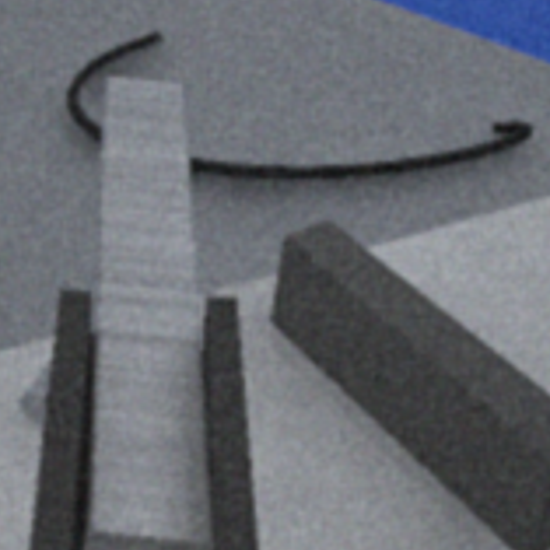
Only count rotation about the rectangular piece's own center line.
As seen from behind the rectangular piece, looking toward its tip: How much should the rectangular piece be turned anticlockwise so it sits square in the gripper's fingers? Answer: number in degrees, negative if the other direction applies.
5.5
